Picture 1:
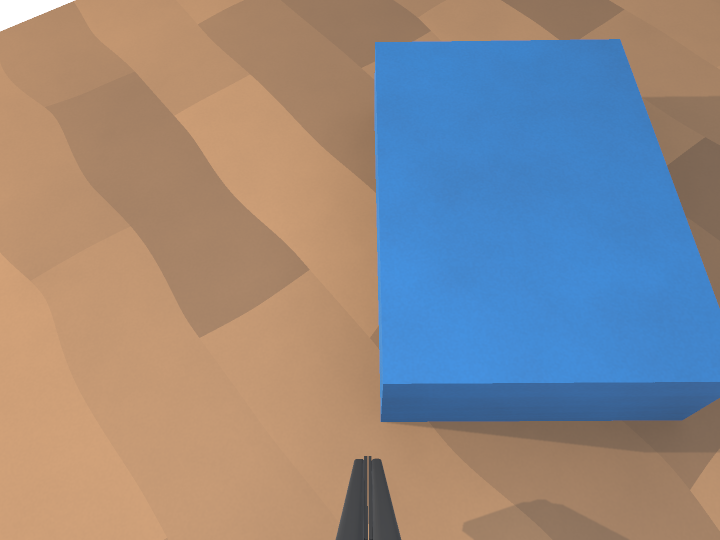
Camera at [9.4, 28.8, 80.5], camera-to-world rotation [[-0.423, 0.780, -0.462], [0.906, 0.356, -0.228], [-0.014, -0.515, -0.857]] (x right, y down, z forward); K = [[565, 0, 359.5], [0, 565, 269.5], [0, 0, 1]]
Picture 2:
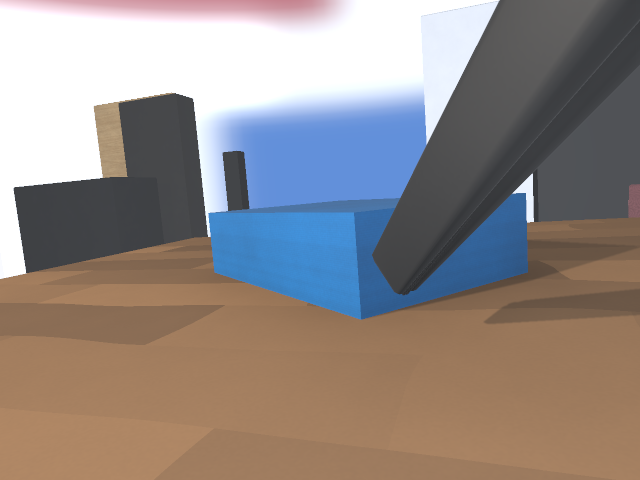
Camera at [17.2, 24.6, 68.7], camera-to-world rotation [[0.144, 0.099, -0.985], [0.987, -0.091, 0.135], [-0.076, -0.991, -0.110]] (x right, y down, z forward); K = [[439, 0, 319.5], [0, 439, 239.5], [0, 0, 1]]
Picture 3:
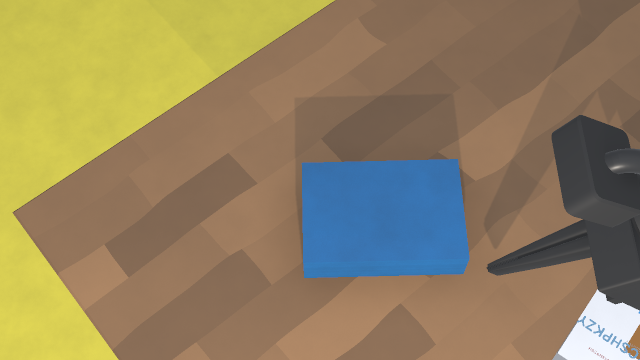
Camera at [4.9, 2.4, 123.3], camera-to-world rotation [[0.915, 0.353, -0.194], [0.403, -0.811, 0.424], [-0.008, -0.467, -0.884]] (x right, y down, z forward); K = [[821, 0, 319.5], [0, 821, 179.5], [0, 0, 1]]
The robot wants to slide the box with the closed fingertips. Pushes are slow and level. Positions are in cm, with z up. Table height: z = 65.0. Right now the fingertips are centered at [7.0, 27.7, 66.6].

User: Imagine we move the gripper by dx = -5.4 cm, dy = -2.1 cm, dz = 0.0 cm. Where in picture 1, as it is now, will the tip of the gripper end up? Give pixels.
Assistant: [380, 269]

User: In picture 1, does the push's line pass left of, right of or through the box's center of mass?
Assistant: Left of it

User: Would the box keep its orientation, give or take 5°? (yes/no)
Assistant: no

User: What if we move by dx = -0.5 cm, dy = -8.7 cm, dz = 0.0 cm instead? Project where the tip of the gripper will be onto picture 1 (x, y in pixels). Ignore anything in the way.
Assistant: [86, 321]
